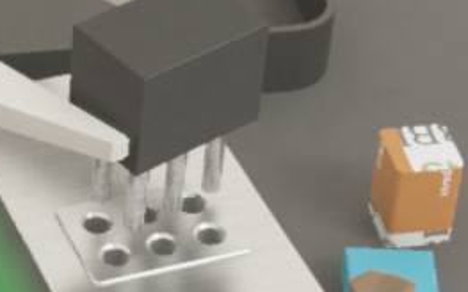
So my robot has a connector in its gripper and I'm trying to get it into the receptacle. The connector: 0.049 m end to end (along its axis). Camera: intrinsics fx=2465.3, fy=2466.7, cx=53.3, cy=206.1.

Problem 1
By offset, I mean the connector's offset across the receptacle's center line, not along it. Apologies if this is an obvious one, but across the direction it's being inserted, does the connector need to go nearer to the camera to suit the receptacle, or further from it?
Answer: nearer
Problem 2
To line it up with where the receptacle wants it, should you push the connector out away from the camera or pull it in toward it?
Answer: Pull in
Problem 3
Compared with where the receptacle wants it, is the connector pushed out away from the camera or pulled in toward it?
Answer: Pushed out
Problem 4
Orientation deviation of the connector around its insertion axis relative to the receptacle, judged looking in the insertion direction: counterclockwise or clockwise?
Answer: counterclockwise
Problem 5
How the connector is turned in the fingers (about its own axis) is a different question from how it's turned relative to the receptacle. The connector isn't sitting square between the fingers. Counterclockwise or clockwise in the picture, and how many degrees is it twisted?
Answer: Clockwise, 11°
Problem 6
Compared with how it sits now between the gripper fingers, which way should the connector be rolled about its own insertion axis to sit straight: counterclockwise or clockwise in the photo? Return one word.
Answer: counterclockwise
